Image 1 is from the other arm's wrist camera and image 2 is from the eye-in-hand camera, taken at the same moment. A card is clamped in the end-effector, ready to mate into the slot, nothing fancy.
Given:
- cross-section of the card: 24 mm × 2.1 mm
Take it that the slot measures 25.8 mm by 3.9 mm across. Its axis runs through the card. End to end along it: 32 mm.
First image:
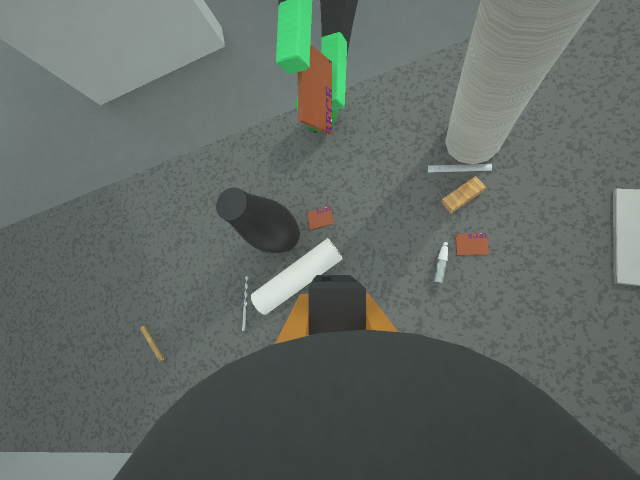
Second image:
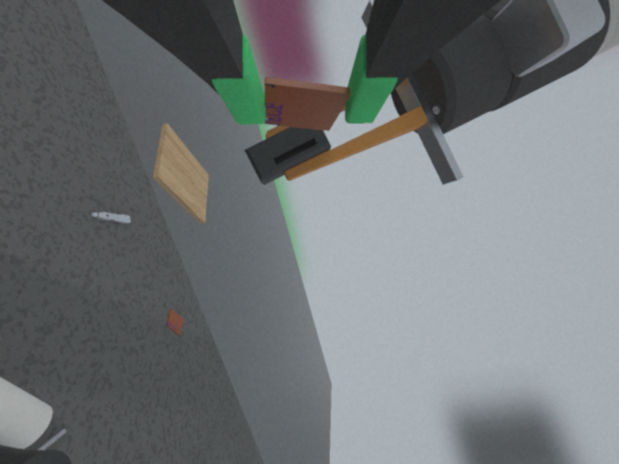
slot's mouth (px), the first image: [326, 278]
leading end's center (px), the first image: [316, 128]
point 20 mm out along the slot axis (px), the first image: [326, 230]
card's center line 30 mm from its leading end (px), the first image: [315, 55]
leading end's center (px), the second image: [297, 124]
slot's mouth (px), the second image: [295, 151]
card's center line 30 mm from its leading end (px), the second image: [307, 88]
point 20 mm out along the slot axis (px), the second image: [294, 142]
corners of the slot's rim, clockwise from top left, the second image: [273, 158], [314, 137], [317, 143], [276, 164]
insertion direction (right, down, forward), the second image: [-0.02, -0.03, 1.00]
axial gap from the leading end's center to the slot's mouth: 64 mm
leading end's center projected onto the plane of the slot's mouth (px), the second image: [299, 157]
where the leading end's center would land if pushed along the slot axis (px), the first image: [316, 278]
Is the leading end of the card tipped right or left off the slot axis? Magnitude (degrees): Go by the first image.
0°
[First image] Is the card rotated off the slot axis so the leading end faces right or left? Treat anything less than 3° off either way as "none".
none
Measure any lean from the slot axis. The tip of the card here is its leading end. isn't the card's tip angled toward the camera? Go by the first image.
no
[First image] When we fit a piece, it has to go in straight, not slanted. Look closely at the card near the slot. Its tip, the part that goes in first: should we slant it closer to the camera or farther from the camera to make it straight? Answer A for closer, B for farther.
A
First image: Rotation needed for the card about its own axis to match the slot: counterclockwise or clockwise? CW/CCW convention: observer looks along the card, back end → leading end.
counterclockwise
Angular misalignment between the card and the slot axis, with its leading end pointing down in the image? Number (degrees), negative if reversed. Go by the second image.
+3
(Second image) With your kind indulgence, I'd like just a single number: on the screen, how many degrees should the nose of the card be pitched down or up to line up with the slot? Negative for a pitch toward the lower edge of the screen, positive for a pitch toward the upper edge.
+3°
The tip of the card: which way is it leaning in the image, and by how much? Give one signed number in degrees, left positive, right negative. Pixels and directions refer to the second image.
7°
